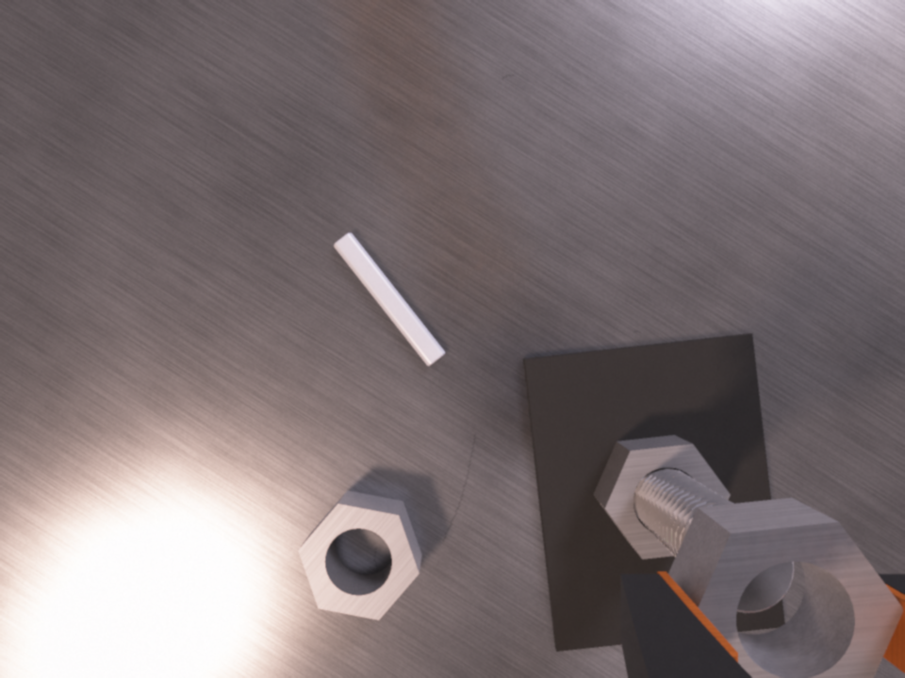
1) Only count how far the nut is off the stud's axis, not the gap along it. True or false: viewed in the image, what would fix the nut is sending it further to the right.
True
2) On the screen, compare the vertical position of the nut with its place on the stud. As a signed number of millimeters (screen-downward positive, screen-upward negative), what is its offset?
-0.7 mm
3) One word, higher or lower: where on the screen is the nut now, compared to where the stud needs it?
higher
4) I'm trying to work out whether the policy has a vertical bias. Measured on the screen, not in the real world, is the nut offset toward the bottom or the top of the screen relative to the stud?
Top
